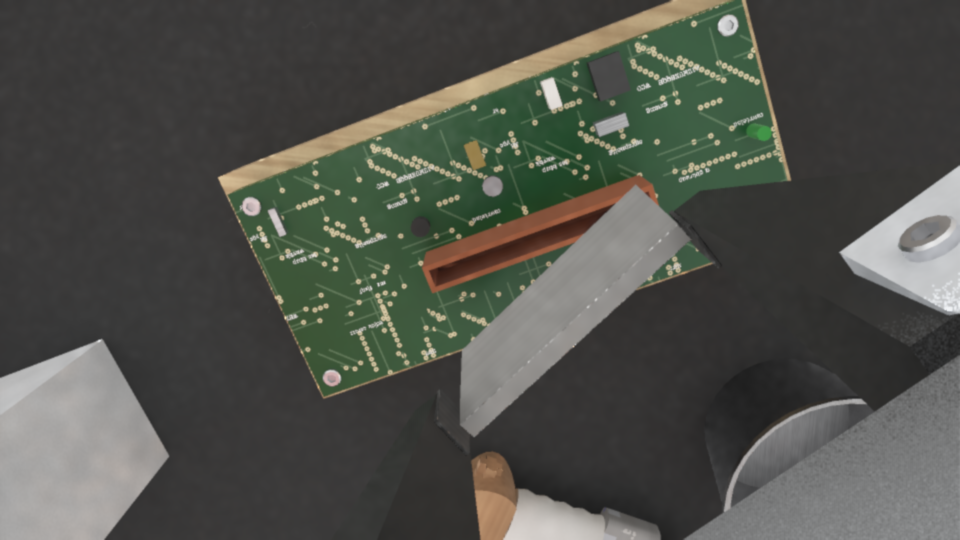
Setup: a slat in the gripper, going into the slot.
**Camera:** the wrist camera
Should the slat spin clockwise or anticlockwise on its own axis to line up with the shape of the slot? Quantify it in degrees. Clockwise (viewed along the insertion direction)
Clockwise, 25°

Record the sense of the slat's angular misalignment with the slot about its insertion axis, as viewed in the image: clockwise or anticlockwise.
anticlockwise

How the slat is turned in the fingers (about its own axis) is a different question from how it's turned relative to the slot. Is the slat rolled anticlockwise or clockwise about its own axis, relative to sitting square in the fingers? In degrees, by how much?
Anticlockwise, 6°

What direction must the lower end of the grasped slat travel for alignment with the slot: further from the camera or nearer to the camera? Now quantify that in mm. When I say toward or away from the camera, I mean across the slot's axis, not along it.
Nearer, 7 mm

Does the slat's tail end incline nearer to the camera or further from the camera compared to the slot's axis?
Further

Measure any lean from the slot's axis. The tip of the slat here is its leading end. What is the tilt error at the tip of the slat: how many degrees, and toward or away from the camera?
2° toward the camera

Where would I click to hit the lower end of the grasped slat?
(551,275)

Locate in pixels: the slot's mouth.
(539,240)

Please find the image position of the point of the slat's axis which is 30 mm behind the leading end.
(565,320)

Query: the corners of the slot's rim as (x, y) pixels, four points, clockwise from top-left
(428,270), (648,191), (654,208), (435,286)

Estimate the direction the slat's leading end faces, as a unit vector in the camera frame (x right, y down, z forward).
[-0.01, -0.31, 0.95]

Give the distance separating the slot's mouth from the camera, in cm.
19.5 cm

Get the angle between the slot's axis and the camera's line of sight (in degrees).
15°

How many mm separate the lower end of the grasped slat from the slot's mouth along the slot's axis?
Hard to tell when looking along the axis: roughly 0 to 16 mm. A look from the side would settle it.

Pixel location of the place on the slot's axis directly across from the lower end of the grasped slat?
(543,251)

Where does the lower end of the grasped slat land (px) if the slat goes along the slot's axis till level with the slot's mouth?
(547,263)

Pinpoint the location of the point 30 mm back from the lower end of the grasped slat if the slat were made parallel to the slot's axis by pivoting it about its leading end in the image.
(564,315)

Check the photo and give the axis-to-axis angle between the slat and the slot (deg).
2°
